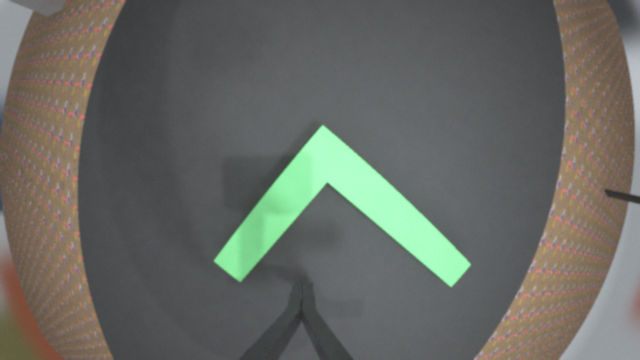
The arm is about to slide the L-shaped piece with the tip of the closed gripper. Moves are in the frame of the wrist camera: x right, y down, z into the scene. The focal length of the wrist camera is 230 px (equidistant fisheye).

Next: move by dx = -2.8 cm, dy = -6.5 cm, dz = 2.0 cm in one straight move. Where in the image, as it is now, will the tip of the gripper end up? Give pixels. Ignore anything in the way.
(267, 196)

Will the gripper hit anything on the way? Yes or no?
Yes

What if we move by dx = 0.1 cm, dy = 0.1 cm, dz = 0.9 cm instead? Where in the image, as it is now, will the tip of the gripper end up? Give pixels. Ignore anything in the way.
(305, 284)

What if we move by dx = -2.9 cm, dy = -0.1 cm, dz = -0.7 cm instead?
(261, 289)

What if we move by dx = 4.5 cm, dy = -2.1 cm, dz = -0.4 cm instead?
(367, 263)
